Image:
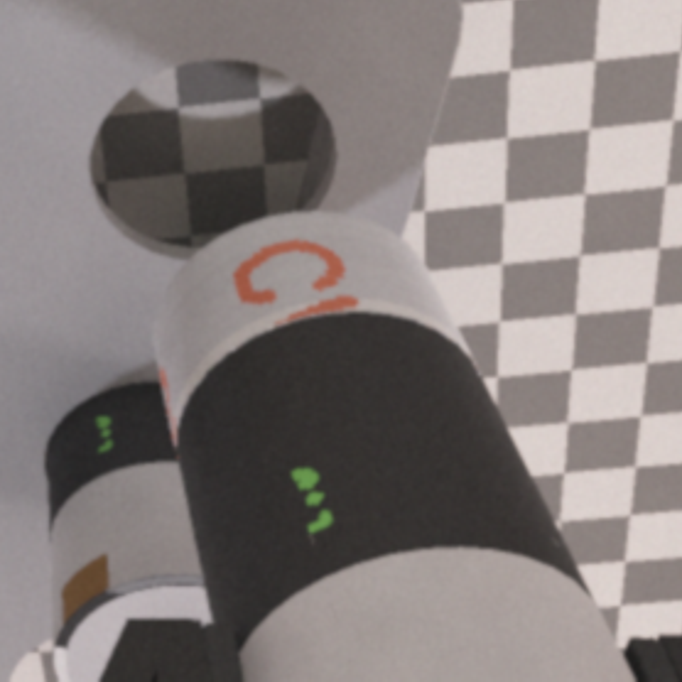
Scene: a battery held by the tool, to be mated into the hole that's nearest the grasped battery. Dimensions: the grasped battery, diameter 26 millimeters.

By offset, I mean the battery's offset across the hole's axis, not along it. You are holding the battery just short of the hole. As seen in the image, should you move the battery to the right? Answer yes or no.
No

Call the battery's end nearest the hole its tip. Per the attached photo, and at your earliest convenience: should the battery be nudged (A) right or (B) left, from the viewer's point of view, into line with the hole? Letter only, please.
B

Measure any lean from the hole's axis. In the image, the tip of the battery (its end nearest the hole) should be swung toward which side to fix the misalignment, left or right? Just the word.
right

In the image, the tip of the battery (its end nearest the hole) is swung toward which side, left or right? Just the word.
left
